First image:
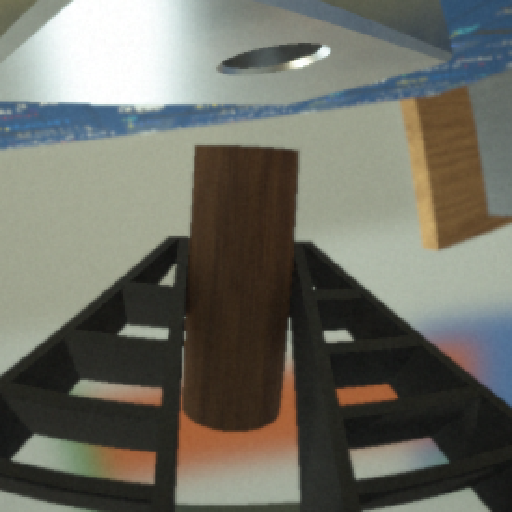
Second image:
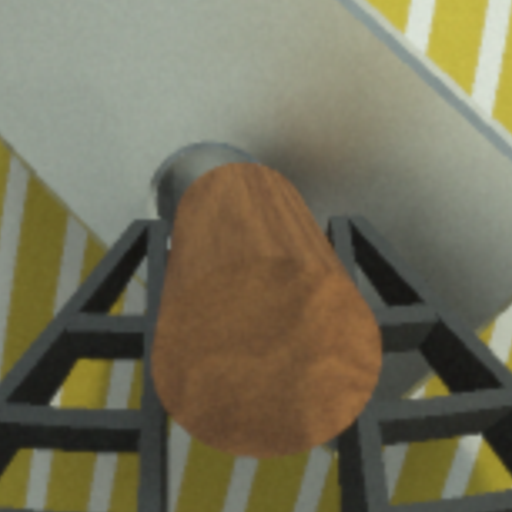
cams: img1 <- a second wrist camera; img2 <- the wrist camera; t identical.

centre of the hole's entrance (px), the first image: (273, 60)
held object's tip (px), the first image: (247, 148)
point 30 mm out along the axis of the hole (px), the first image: (304, 260)
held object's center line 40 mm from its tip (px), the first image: (231, 401)
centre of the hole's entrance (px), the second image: (211, 205)
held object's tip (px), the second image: (241, 226)
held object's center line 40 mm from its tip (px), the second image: (266, 356)
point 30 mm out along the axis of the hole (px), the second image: (150, 270)
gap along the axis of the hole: 12.3 mm
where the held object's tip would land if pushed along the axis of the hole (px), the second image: (256, 203)
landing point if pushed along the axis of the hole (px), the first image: (234, 66)
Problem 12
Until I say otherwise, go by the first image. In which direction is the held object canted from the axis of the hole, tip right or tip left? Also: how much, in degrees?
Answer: right, 11.5°
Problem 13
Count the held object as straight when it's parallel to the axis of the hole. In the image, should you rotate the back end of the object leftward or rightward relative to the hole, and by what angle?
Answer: Rightward, 11.5°
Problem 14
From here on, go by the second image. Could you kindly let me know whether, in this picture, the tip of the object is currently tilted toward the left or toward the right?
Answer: The tip is tilted toward the left.
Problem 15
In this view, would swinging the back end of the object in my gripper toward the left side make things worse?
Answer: No
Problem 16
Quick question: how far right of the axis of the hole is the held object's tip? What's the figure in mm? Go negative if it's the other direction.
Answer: 5.9
